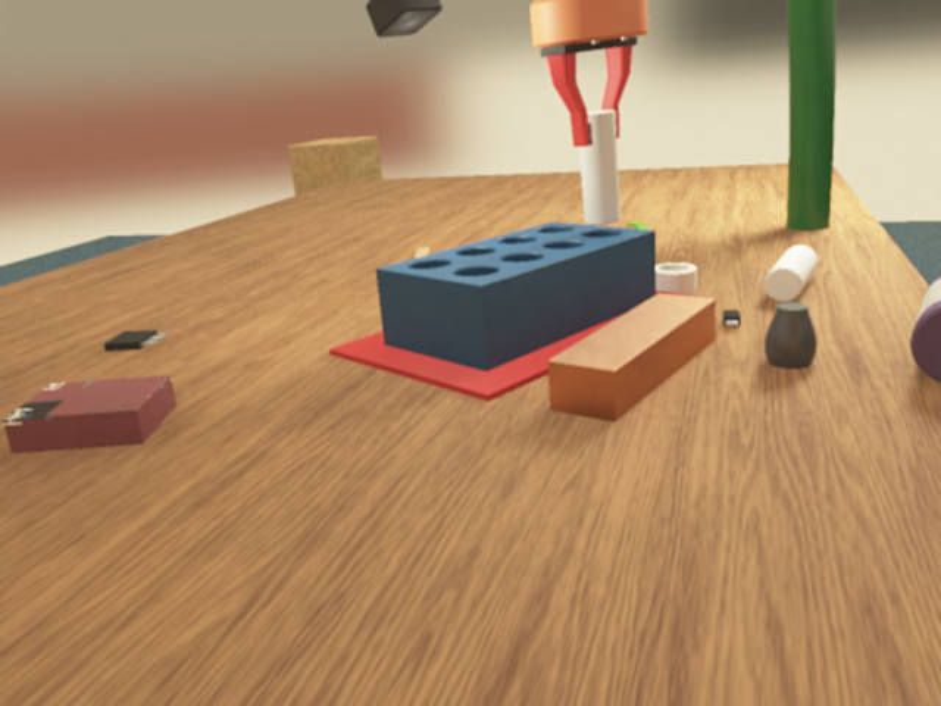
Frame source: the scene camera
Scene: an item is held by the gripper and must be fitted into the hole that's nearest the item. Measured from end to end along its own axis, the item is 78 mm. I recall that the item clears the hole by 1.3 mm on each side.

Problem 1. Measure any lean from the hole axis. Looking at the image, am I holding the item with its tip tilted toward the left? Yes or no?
No

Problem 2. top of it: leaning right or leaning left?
left

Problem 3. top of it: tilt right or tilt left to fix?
right
